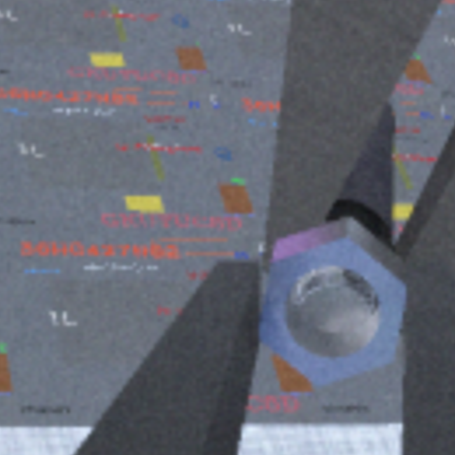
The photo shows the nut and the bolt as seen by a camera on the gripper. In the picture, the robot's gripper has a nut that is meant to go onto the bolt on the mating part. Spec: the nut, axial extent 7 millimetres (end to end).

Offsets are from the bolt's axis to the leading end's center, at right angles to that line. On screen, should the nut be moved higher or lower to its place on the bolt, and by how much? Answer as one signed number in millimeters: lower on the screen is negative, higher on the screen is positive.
-4.0 mm

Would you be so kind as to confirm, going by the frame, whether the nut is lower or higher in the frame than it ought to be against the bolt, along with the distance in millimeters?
Higher, 4.0 mm

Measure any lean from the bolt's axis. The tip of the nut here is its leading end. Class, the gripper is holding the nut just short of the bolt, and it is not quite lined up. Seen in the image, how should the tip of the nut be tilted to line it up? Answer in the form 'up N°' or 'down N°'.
down 4.7°

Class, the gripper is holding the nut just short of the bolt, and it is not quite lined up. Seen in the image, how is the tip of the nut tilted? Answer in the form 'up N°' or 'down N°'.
up 4.7°

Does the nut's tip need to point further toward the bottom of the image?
Yes
